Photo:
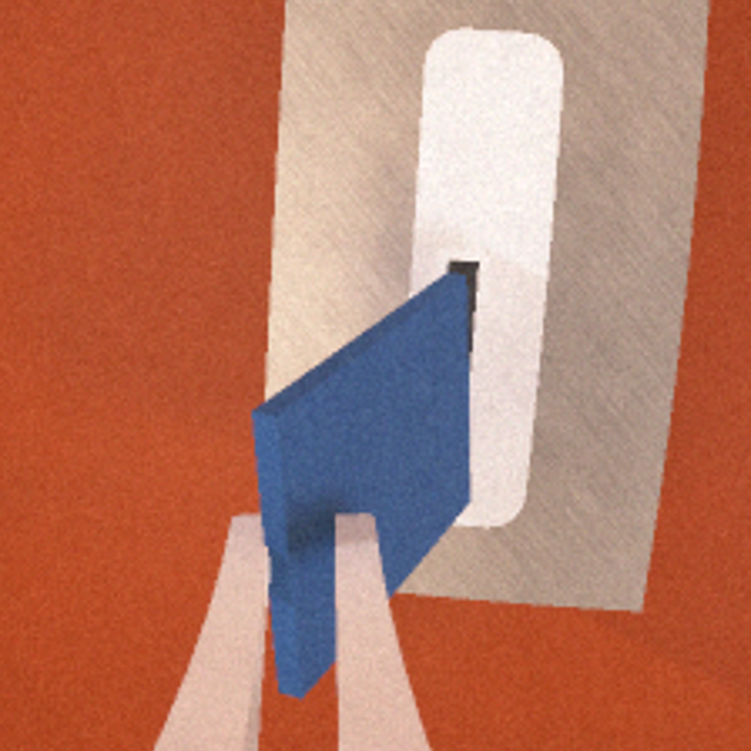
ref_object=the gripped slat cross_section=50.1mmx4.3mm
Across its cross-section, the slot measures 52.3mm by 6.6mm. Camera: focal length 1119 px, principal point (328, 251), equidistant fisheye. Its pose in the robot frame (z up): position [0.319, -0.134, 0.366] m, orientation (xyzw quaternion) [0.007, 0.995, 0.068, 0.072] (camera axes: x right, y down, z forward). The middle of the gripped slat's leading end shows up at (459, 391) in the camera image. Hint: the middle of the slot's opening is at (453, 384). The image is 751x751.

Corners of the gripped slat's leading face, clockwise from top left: (446, 272), (466, 274), (470, 501), (451, 498)
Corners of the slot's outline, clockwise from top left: (447, 259), (479, 262), (458, 503), (427, 500)
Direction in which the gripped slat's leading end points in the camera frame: [0.47, -0.25, 0.85]
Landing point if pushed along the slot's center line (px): (460, 385)

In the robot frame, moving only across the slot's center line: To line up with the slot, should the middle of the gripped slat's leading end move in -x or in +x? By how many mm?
1.5 mm +x

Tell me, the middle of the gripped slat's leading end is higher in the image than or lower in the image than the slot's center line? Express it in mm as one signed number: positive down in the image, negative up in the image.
0.1

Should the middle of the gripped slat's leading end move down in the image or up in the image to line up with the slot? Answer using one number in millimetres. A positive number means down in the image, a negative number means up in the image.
-0.1

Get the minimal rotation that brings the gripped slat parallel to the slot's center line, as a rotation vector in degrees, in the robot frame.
[7, -20, 0]

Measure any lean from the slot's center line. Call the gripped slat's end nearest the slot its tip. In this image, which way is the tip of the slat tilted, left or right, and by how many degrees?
Right, 20 degrees

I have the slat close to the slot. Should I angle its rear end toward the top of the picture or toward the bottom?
Top

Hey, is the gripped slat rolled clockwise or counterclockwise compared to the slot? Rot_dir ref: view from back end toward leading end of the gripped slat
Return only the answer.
Counterclockwise

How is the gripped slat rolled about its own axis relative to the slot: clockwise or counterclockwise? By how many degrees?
4° counterclockwise

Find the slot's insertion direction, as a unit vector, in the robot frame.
[0.00, 0.00, -1.00]

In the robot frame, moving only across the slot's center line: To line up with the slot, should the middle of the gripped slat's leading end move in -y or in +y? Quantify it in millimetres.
0.1 mm -y

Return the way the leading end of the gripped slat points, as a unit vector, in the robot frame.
[-0.34, -0.12, -0.93]
